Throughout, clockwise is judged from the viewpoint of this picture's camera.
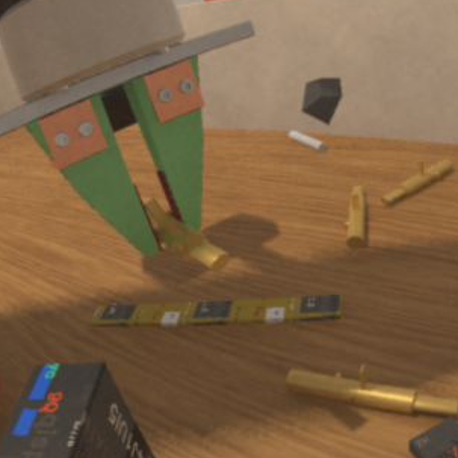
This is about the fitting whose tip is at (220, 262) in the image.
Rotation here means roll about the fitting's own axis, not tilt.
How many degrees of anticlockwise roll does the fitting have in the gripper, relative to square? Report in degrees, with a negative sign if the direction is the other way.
14
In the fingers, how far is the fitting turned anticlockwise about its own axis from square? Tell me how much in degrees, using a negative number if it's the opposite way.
14
